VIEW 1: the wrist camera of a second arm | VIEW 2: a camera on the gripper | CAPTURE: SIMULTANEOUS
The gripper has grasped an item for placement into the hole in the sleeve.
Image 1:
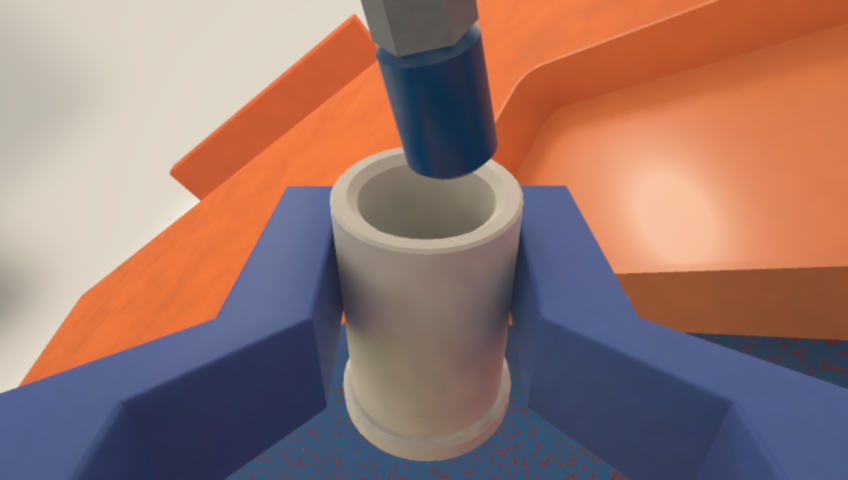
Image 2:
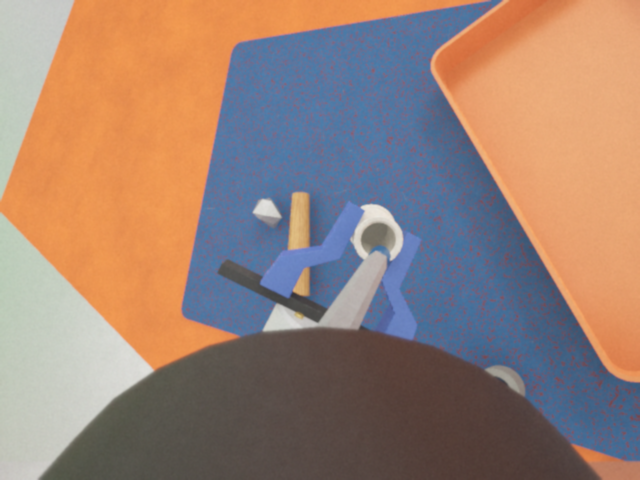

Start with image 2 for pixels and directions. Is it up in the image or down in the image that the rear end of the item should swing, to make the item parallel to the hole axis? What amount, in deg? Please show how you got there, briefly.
Leading end at (380, 255)
50 mm back along its center line: (364, 282)
If it were straight, that would be at (396, 285)
The difference has a component of 1.9 px up in the image
At about 2.68 px/mm, that's 1.9 / 2.68 = 0.7 mm
Its rear end leans asin(0.7 / 50) = 1° that way, so its leading end points down in the image
Final answer: down, 1 degree
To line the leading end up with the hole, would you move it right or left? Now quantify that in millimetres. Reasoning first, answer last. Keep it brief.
Leading end at (380, 255), hole at (378, 240)
Gap along the axis ≈ 7.5 mm
Pushed straight in, it lands at (378, 252)
Its miss has a component of 0.5 px right
Scale that way ≈ 2.08 px/mm
Offset = 0.5 / 2.08 = 0.2 mm
Final answer: left, 0.2 mm
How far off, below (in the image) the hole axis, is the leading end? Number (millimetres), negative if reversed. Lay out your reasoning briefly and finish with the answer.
Leading end at (380, 255), hole at (378, 240)
Gap along the axis ≈ 7.5 mm
Pushed straight in, it lands at (378, 252)
Its miss has a component of 11.7 px down in the image
Scale that way ≈ 2.03 px/mm
Offset = 11.7 / 2.03 = 5.8 mm
Final answer: 5.8
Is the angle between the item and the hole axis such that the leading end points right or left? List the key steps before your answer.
Leading end at (380, 255)
50 mm back along its center line: (364, 282)
If it were straight, that would be at (396, 285)
The difference has a component of 31.6 px left
At about 2.78 px/mm, that's 31.6 / 2.78 = 11.4 mm
Its rear end leans asin(11.4 / 50) = 13° that way, so its leading end points right
Final answer: right
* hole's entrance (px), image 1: (426, 190)
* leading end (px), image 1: (453, 156)
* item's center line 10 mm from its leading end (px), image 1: (434, 71)
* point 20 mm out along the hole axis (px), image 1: (426, 22)
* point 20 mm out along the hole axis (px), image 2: (383, 248)
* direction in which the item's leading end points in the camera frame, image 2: [0.24, -0.16, 0.96]
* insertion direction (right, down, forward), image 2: [0.02, -0.18, 0.98]
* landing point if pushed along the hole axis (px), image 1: (451, 214)
